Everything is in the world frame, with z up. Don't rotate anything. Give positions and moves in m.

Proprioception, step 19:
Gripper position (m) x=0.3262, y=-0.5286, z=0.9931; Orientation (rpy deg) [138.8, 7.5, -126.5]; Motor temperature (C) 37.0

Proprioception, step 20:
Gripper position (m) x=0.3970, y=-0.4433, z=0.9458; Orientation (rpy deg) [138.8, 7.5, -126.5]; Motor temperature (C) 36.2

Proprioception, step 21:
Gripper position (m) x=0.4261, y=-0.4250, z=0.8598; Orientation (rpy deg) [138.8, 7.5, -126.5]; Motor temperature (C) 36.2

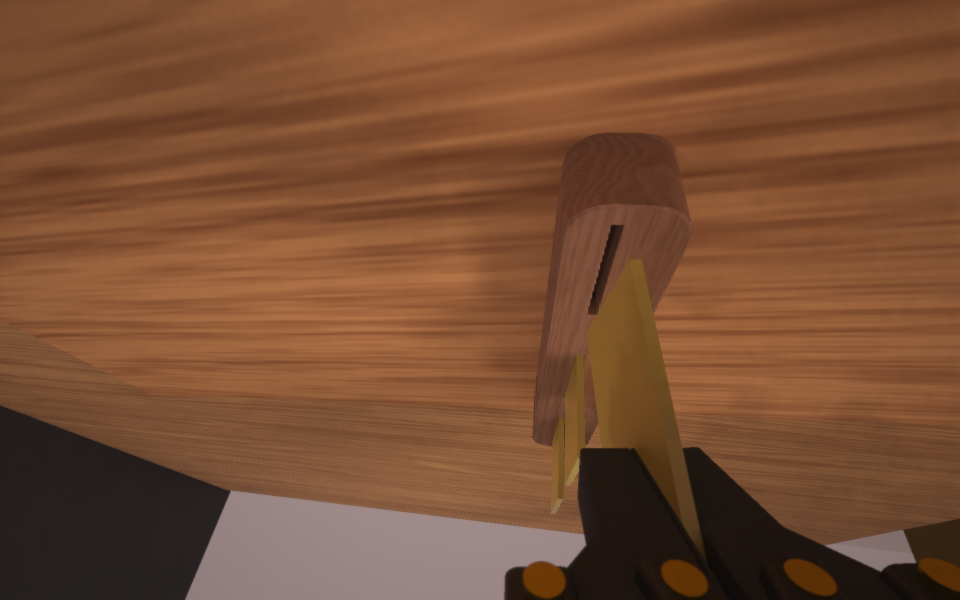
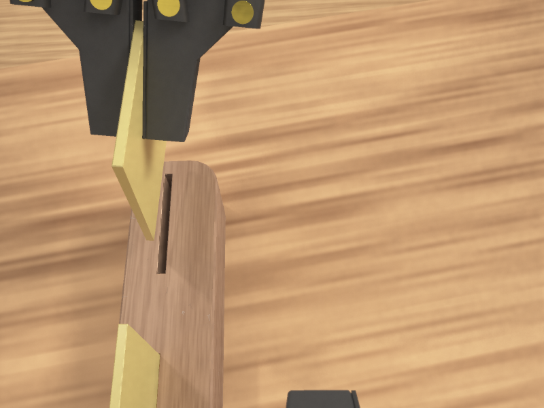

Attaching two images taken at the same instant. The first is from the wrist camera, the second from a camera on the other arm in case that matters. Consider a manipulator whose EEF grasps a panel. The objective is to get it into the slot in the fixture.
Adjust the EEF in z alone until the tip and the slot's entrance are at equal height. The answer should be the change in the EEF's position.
x=0.0000, y=0.0000, z=-0.0117

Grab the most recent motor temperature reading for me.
36.2 C
